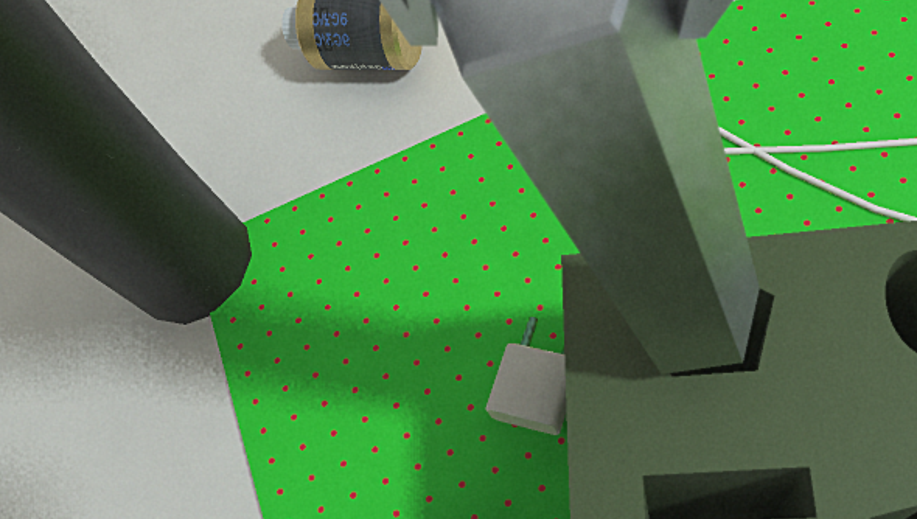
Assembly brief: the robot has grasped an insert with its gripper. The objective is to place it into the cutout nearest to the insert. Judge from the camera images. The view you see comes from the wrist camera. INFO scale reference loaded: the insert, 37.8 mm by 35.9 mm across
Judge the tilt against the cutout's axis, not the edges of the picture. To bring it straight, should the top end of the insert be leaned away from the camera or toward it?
Lean it 1.9 degrees away from the camera.

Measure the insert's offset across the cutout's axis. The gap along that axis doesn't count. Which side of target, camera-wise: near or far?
Near.

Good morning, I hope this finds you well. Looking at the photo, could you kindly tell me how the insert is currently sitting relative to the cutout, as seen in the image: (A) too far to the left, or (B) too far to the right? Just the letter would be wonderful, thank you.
A

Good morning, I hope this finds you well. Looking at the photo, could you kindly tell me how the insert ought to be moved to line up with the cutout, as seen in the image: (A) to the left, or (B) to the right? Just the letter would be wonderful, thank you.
B

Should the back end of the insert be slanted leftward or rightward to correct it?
It should be slanted rightward.
